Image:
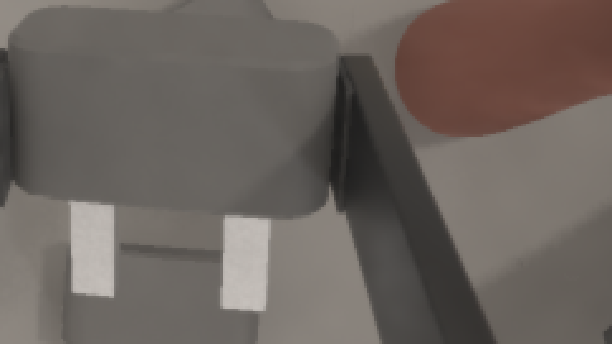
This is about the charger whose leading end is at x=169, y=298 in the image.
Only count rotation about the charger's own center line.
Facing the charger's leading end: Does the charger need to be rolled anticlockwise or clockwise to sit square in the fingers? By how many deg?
9° clockwise
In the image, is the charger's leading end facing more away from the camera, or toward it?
away
